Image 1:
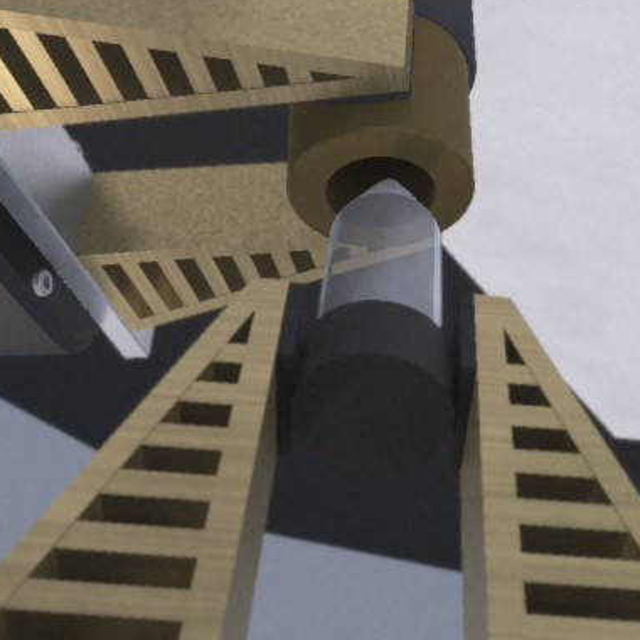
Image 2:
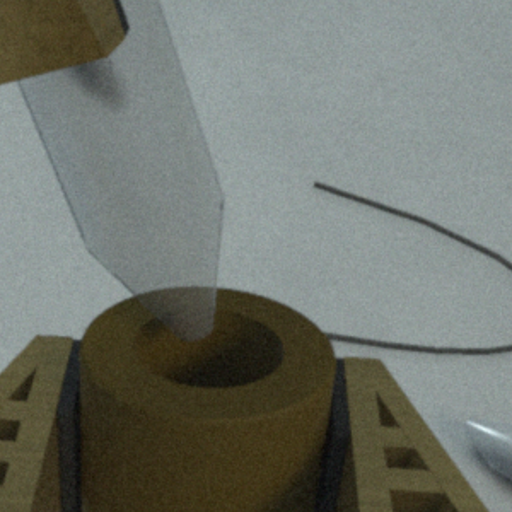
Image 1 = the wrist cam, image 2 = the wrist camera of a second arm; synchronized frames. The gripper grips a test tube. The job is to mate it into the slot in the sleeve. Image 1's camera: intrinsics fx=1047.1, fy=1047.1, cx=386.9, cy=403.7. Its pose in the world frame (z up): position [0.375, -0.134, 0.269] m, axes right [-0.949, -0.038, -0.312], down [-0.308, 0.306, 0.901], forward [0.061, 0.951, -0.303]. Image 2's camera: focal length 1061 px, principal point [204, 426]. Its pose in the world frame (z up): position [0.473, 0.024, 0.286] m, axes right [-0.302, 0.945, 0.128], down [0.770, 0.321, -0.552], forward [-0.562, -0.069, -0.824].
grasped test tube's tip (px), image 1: [389, 190]
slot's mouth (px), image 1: [380, 193]
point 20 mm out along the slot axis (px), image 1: [381, 300]
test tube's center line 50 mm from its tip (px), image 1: [373, 403]
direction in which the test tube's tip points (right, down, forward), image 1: [0.04, -0.66, 0.75]
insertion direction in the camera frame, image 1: [-0.01, -0.89, 0.46]
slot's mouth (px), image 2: [208, 346]
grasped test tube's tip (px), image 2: [195, 331]
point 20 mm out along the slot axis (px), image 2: [220, 182]
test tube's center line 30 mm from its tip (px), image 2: [103, 84]
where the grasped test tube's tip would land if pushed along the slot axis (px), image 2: [195, 337]
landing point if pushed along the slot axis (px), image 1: [389, 186]

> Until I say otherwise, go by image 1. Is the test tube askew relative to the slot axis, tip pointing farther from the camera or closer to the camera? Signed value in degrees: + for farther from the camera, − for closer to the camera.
21.1

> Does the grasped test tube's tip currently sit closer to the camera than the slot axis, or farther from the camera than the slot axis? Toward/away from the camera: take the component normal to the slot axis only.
closer

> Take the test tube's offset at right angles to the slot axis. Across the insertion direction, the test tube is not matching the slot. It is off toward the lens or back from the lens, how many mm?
Toward the lens, 1.9 mm.
